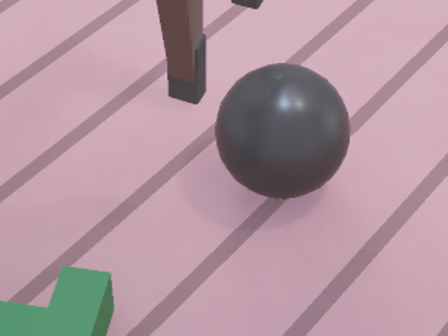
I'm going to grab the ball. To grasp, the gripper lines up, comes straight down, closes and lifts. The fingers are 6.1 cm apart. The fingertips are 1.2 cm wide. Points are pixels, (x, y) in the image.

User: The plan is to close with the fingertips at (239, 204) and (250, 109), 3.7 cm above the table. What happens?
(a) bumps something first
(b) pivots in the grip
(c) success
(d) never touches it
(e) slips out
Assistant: a
